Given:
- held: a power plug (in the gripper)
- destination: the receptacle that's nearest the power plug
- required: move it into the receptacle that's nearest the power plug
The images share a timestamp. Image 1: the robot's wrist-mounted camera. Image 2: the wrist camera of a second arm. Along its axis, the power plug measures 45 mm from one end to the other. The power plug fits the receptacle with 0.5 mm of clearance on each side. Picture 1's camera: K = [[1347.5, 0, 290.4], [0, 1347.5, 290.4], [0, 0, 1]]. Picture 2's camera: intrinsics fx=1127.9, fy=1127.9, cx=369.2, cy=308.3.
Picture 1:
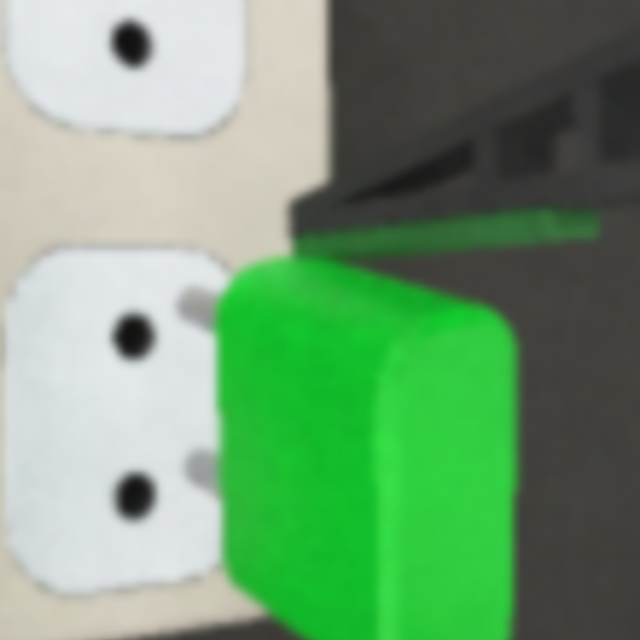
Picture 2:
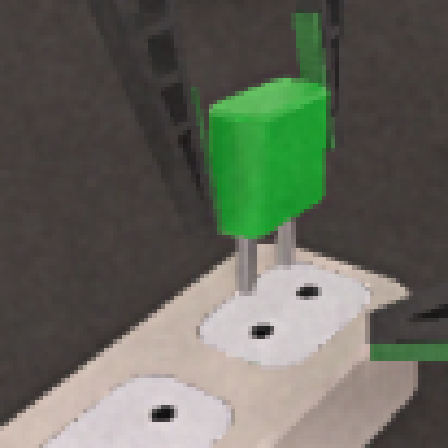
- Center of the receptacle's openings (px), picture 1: (134, 416)
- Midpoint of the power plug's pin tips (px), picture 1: (194, 384)
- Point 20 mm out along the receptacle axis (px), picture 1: (224, 425)
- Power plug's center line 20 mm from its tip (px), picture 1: (294, 434)
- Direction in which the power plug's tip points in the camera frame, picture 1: [-0.56, -0.19, 0.81]
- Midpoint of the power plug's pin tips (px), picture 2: (266, 278)
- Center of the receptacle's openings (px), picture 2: (285, 311)
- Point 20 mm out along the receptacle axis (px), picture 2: (276, 243)
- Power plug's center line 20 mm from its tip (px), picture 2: (268, 200)
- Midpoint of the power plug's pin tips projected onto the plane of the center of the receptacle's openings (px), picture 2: (272, 318)
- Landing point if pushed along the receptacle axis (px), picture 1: (142, 381)
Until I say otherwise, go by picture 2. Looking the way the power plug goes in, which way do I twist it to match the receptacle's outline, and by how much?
Clockwise, 9.6°
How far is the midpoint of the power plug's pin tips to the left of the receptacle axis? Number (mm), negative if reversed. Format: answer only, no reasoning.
4
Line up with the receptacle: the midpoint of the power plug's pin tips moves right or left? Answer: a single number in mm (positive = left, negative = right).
-4
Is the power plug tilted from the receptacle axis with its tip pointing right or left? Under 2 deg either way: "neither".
Left
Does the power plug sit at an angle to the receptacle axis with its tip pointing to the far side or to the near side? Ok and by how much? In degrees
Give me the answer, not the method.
9.5 deg to the near side
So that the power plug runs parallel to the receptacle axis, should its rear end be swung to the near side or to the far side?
Near side
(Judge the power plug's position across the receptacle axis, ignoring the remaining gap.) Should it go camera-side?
No.
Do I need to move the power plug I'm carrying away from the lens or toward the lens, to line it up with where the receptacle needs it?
I need to move it away from the lens.
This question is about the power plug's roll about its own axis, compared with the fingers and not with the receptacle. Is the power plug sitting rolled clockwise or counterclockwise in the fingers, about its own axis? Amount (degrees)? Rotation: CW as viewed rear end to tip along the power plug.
9.6 deg counterclockwise
